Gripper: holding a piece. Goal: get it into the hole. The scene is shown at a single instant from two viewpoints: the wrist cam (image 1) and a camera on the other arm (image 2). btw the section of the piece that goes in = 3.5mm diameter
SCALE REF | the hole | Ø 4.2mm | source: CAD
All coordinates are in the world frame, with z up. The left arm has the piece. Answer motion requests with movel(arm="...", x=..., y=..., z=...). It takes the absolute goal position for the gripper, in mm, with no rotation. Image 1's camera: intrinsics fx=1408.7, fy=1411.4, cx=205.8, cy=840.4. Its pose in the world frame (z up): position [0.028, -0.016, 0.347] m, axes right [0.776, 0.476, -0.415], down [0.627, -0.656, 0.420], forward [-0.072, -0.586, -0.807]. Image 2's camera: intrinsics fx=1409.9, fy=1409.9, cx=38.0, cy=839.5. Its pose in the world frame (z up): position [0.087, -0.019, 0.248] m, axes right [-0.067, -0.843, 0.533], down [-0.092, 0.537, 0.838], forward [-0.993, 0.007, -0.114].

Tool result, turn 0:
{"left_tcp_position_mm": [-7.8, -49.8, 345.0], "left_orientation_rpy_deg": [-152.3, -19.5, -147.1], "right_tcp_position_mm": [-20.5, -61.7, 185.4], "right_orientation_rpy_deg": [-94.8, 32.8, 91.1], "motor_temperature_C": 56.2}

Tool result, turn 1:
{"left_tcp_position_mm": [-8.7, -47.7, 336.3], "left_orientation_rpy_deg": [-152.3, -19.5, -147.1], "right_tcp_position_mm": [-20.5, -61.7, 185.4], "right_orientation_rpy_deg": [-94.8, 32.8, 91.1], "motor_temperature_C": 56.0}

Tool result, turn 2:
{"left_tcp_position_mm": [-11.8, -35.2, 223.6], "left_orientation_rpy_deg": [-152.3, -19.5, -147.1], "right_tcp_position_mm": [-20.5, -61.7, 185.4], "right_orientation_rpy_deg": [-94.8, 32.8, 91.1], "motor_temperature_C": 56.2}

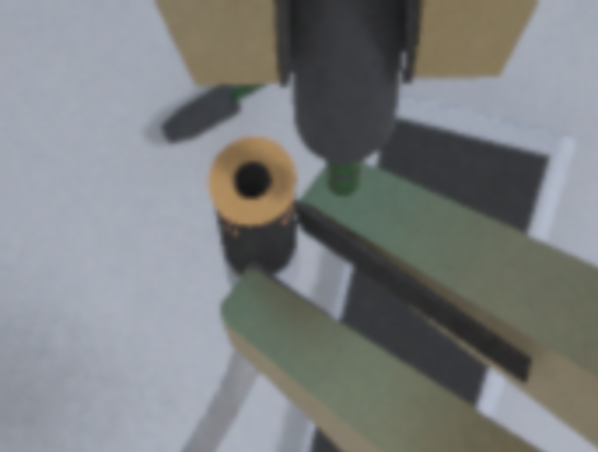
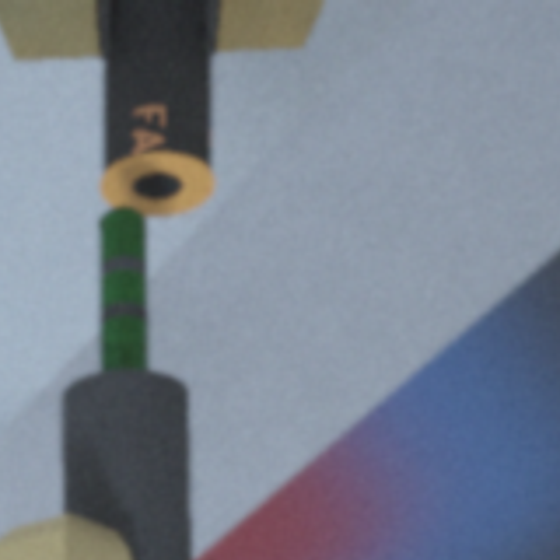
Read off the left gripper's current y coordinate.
-35.2 mm

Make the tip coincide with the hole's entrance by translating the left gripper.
movel(arm="left", x=-21.9, y=-41.8, z=218.3)

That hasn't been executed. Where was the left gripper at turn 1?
[-8.7, -47.7, 336.3]

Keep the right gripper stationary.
movel(arm="right", x=-20.5, y=-61.7, z=185.4)
